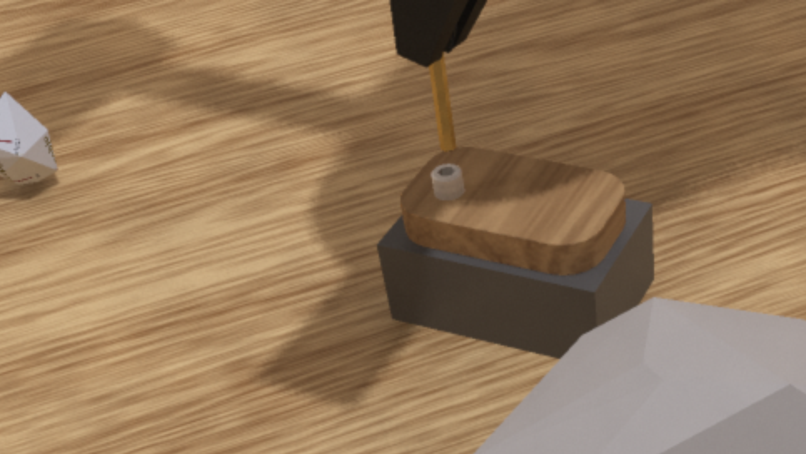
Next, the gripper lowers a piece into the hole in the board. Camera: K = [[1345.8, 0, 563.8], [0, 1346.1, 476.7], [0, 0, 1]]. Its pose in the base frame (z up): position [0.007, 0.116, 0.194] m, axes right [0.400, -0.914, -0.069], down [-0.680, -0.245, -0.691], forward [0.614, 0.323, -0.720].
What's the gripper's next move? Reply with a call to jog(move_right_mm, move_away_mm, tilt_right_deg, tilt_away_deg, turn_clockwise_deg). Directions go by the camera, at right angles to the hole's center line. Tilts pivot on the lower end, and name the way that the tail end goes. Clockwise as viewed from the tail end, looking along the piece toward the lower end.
jog(-1.2, -1.9, -1, -11, 2)

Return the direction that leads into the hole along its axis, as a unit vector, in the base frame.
[0.00, 0.00, -1.00]

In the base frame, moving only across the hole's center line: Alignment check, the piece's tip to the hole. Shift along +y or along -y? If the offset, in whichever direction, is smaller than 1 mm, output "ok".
ok

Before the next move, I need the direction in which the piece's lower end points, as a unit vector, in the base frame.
[-0.17, -0.09, -0.98]

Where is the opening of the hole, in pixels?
x=446, y=171

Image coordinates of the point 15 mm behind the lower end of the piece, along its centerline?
x=438, y=76

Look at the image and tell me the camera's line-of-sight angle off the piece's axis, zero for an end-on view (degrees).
69.5°

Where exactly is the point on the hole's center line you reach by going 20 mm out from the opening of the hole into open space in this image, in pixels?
x=432, y=84

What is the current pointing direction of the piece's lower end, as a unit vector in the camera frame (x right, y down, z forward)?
[0.08, 0.82, 0.57]

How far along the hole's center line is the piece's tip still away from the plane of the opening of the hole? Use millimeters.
4.0 mm

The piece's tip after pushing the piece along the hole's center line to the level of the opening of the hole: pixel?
x=451, y=165
